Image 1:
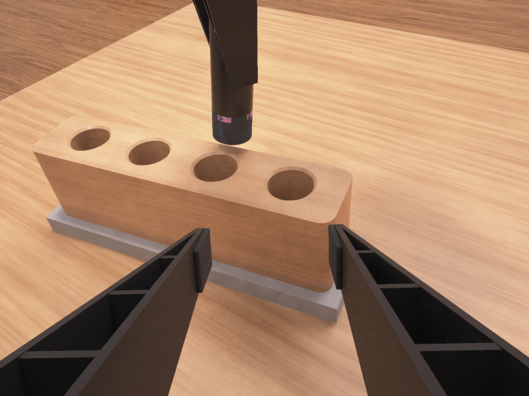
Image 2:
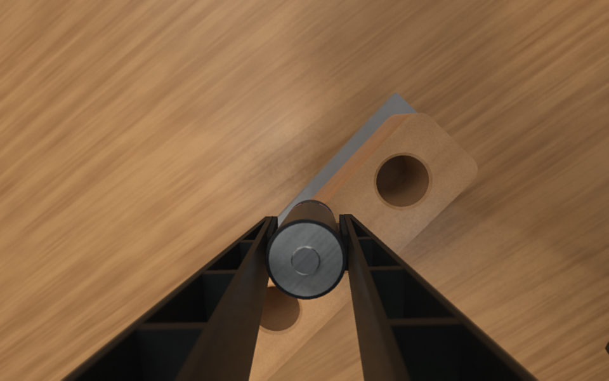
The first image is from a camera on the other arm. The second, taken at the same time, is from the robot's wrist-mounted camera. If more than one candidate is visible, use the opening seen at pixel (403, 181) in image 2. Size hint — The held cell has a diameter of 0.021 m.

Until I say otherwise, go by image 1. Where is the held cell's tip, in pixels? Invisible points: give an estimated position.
(232, 134)
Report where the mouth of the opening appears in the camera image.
(290, 182)
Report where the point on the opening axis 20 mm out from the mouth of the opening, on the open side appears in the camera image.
(288, 149)
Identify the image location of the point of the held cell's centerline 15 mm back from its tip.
(232, 109)
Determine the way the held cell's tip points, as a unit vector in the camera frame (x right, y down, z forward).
[-0.05, 0.76, 0.65]
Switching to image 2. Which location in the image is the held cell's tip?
(311, 223)
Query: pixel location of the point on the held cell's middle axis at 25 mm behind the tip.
(309, 232)
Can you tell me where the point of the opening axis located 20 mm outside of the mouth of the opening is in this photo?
(413, 189)
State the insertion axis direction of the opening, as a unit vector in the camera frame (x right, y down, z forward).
[0.04, -0.18, 0.98]
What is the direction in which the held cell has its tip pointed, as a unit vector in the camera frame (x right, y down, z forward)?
[0.04, -0.05, 1.00]
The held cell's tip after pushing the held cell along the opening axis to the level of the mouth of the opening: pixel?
(311, 219)
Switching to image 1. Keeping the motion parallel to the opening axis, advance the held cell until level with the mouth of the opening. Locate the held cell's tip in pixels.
(234, 147)
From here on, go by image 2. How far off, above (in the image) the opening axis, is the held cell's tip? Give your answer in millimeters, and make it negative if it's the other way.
-17
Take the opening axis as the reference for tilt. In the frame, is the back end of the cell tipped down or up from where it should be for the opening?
up
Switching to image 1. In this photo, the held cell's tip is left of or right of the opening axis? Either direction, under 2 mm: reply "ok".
Left
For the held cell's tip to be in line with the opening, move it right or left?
Right
